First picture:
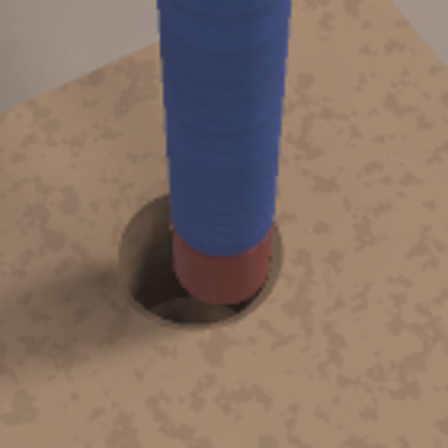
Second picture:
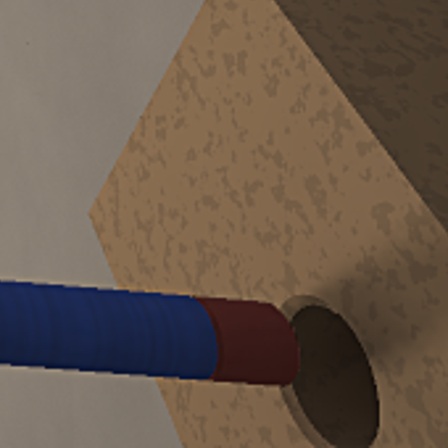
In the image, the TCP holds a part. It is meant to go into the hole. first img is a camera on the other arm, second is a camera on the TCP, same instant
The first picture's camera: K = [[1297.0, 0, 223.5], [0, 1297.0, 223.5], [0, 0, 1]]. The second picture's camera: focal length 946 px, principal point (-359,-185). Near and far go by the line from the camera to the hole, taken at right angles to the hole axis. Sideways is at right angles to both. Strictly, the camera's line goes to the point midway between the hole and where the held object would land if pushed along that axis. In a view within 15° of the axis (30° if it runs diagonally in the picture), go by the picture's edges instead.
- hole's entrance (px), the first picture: (195,250)
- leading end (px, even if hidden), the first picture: (222,264)
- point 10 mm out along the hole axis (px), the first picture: (196,210)
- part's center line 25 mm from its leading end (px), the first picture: (223,155)
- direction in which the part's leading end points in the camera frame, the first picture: [0.00, 0.47, 0.88]
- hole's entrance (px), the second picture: (321,375)
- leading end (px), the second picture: (277,343)
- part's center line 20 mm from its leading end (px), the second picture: (151,333)
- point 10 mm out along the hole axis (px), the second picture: (255,371)
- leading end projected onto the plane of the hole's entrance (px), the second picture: (300,345)
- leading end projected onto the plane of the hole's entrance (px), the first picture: (221,277)
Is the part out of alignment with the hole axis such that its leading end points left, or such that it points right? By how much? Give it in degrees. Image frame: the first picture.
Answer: 2 degrees right
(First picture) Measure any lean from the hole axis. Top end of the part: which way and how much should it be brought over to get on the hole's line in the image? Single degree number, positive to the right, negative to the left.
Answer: 2°
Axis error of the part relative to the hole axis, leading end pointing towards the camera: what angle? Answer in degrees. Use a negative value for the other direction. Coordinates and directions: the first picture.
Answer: -1
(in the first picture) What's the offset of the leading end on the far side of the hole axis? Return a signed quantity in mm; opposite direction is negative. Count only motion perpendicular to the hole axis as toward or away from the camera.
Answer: -3.6
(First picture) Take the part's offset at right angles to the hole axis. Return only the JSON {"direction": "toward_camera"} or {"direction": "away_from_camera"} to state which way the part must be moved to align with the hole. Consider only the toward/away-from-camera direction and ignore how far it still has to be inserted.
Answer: {"direction": "away_from_camera"}
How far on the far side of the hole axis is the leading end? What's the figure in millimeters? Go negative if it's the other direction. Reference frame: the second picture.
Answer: 3.1
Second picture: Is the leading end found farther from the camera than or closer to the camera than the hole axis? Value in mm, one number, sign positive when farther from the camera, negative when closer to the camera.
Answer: 3.1
